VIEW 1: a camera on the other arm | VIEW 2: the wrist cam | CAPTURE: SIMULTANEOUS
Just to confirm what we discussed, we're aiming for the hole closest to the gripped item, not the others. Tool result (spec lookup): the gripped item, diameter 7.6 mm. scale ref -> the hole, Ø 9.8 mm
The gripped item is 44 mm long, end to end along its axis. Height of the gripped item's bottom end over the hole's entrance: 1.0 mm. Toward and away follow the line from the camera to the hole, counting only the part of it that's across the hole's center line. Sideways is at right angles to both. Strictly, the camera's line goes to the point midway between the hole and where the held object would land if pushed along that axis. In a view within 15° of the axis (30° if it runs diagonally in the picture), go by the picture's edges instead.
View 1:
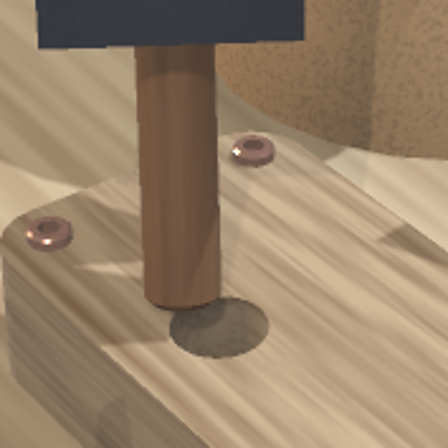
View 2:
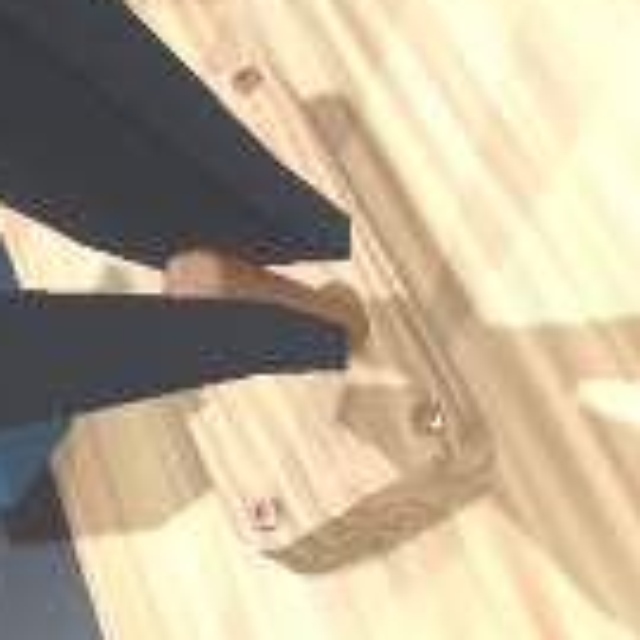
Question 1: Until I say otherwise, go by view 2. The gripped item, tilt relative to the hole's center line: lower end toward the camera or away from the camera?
Away
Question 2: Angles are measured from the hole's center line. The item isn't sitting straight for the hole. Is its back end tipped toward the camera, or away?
Toward
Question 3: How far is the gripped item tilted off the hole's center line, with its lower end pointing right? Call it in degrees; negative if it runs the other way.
+11
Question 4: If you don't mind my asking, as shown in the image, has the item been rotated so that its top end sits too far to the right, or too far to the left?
Its top end sits 11° too far to the left.
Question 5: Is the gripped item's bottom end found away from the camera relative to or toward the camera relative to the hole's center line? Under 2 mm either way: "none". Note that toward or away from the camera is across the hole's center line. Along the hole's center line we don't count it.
Toward
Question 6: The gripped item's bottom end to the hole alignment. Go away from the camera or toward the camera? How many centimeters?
0.46 cm away
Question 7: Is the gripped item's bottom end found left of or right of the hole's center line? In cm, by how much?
0.01 cm right
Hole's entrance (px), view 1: (219, 326)
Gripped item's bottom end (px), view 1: (183, 300)
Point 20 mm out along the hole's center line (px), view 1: (217, 157)
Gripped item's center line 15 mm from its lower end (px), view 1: (178, 155)
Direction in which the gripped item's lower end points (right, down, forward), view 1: [-0.02, 0.96, 0.27]
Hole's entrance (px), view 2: (330, 312)
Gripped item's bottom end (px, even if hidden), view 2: (346, 329)
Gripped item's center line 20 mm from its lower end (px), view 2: (284, 308)
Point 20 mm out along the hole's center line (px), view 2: (271, 248)
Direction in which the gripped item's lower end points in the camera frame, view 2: [0.33, 0.00, 0.94]
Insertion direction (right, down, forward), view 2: [0.32, 0.28, 0.90]
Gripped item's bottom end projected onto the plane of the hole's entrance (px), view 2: (349, 331)
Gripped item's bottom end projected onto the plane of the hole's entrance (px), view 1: (183, 308)
